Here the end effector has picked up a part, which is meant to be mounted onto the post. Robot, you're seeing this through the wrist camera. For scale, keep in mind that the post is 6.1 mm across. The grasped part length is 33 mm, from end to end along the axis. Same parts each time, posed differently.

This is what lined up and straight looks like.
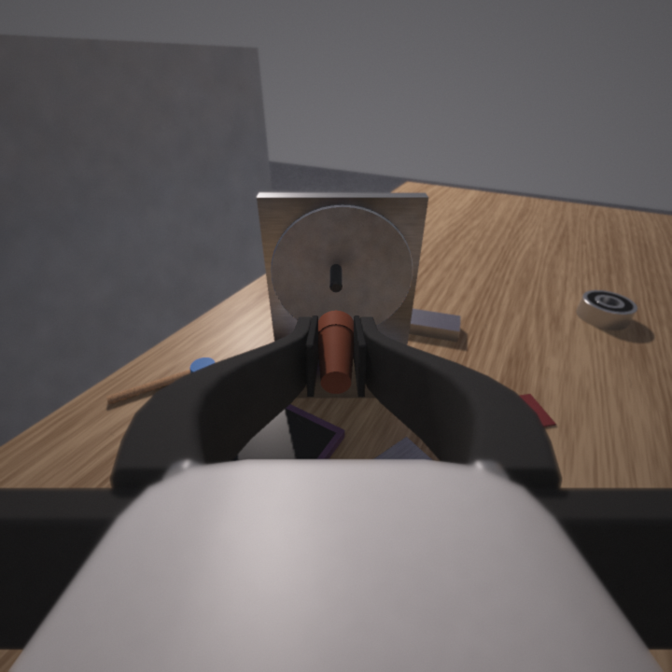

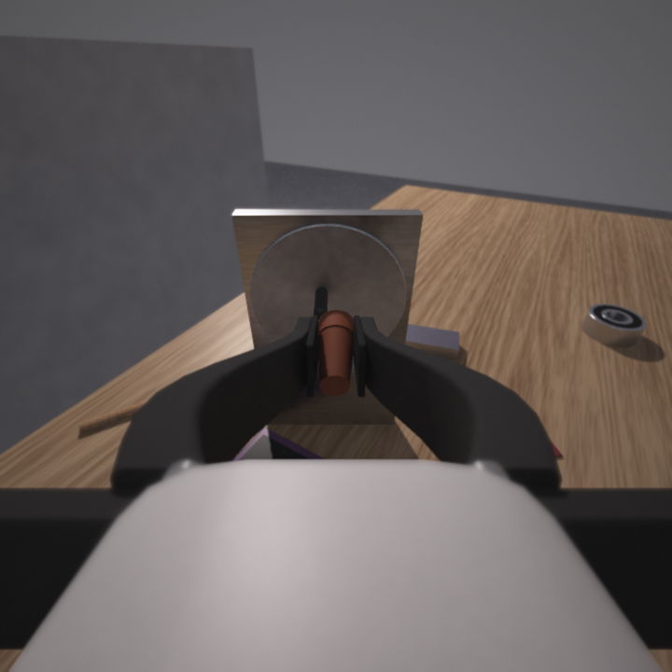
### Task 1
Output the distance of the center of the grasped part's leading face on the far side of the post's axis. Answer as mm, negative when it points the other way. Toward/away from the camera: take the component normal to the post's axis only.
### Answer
-2
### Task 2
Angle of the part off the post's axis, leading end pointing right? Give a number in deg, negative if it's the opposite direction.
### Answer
1
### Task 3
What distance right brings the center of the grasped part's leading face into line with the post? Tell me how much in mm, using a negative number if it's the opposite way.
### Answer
-7
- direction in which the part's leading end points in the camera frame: [0.02, -0.64, 0.77]

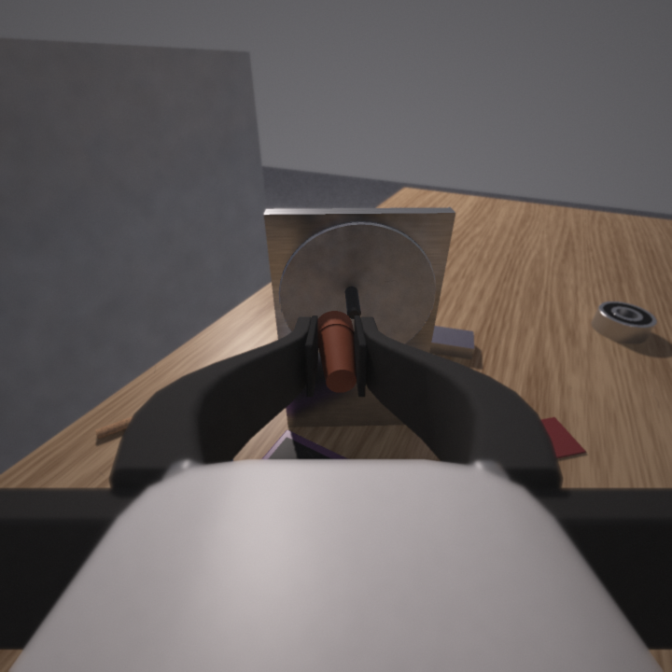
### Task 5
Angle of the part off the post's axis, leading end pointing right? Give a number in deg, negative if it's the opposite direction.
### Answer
-3
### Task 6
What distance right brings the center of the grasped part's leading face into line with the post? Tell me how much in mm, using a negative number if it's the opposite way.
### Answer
9
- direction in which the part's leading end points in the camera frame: [-0.08, -0.57, 0.82]
